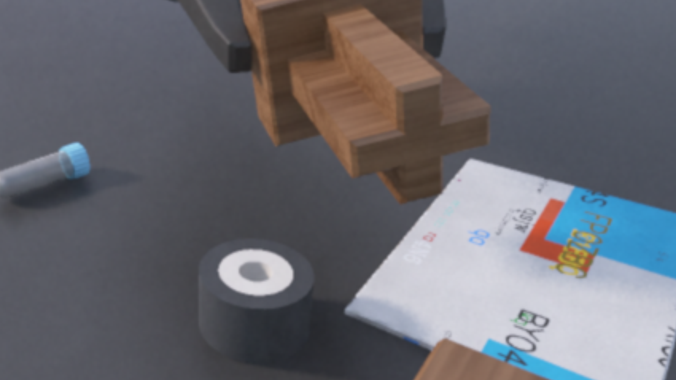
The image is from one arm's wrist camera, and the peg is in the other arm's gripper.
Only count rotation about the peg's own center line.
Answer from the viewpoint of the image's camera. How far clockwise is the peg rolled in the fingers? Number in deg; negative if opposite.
-8
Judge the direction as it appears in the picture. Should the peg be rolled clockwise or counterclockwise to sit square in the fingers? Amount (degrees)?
Clockwise, 8°
